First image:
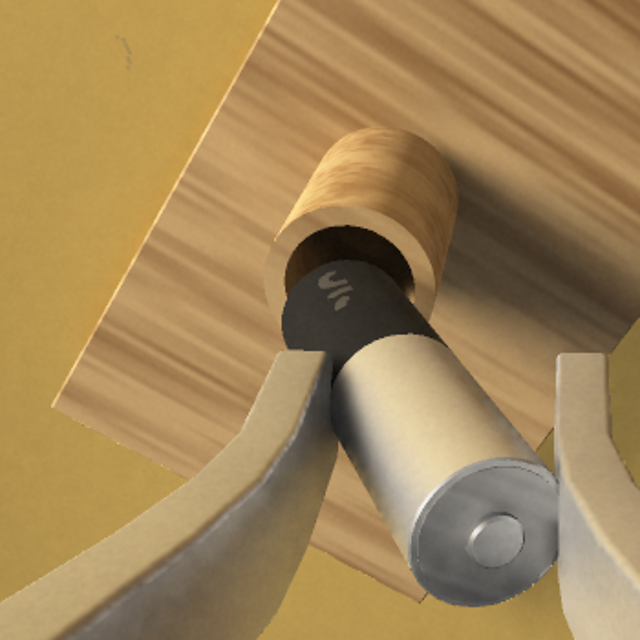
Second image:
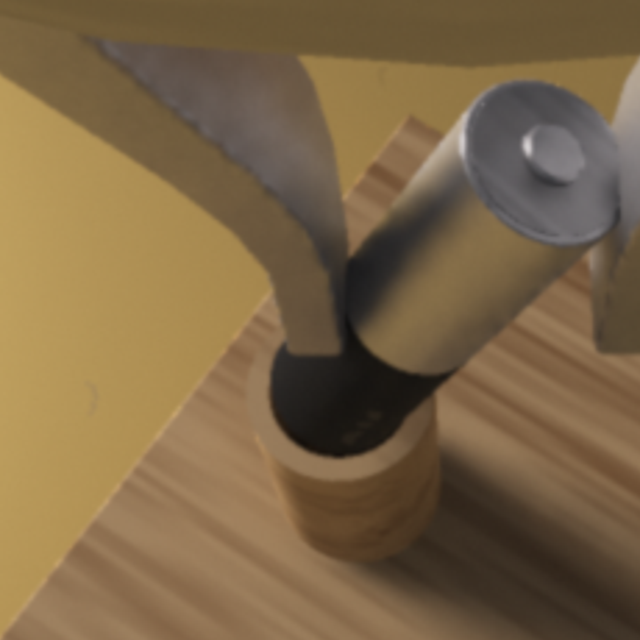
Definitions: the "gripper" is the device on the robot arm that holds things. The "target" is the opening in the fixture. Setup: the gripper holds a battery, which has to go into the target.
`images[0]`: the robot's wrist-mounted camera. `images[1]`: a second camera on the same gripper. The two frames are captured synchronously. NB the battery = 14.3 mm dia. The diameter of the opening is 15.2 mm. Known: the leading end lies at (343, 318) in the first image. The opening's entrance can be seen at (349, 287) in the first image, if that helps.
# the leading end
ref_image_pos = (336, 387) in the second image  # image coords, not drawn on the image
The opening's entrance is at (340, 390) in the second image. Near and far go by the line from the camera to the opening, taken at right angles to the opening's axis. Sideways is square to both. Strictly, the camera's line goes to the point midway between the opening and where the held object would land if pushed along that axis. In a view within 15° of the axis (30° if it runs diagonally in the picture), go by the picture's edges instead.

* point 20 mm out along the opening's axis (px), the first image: (319, 360)
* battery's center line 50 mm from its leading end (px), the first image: (492, 536)
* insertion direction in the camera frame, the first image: [0.00, -0.46, 0.89]
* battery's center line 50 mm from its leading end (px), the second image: (549, 159)
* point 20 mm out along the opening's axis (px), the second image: (325, 313)
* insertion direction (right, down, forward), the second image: [0.00, 0.38, 0.92]
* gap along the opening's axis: 5.2 mm
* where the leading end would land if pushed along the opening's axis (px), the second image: (340, 405)
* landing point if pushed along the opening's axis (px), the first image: (350, 300)
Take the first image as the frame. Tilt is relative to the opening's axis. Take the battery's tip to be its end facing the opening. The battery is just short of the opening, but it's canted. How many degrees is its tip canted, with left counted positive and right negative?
+20.7°
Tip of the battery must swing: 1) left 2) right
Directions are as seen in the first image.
2
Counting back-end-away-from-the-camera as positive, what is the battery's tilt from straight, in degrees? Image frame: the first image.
-10.6 degrees
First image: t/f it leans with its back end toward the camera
true
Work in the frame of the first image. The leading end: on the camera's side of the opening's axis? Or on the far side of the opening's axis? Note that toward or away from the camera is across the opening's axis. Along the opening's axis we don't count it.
far side
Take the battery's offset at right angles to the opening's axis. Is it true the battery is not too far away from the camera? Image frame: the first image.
No
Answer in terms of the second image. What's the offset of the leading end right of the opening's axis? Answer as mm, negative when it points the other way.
-0.4
